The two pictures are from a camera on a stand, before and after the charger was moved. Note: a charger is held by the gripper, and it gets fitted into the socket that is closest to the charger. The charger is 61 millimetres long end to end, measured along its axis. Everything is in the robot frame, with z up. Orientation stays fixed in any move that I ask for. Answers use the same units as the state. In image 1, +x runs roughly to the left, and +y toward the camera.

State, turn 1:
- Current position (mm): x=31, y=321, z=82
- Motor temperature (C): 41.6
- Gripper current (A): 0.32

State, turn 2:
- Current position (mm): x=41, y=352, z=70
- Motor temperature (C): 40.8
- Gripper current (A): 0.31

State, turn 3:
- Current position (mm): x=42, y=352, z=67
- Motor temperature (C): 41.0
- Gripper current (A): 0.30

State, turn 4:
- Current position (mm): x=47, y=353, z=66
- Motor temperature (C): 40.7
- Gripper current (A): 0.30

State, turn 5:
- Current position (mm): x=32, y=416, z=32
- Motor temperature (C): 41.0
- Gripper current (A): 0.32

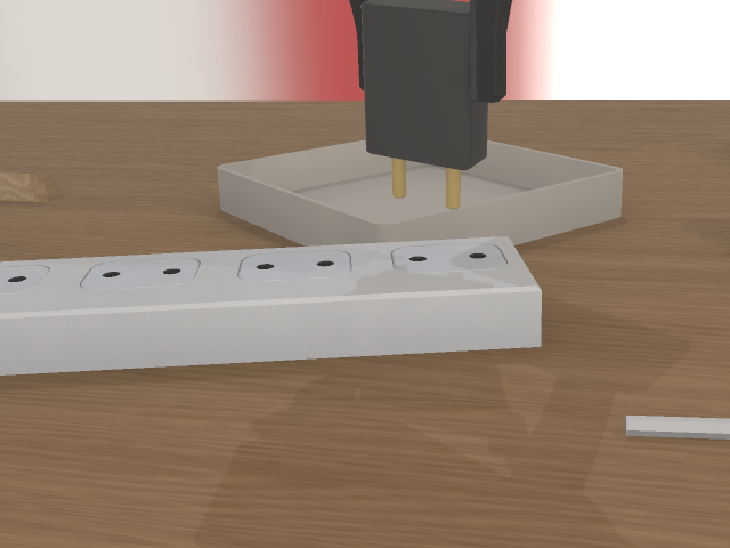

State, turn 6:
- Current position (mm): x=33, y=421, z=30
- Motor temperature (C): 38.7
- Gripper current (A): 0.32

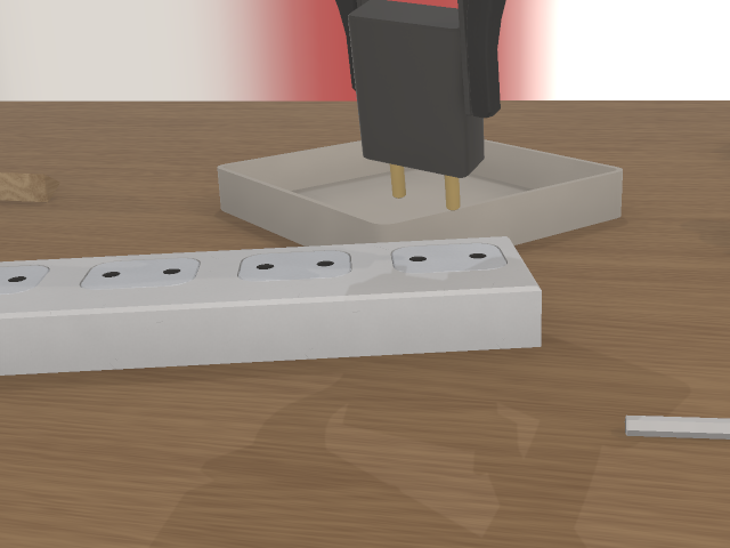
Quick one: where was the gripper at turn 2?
x=41, y=352, z=70
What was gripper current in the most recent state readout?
0.32 A
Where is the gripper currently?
x=33, y=421, z=30
